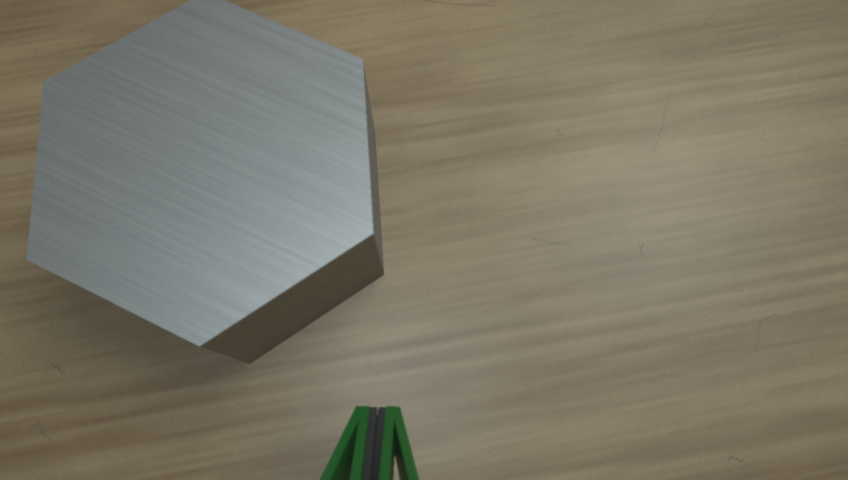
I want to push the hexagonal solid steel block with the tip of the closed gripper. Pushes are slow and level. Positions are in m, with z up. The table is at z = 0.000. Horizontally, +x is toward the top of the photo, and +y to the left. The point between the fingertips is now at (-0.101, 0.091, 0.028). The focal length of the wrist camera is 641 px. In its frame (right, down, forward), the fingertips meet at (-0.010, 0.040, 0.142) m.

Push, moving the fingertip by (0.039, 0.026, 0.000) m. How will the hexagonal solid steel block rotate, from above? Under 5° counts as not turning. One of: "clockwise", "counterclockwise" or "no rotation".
no rotation

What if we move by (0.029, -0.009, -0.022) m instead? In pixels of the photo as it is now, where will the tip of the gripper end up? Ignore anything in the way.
(418, 310)

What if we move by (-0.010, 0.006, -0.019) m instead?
(357, 464)

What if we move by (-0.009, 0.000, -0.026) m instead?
(384, 458)

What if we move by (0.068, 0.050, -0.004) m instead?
(190, 148)
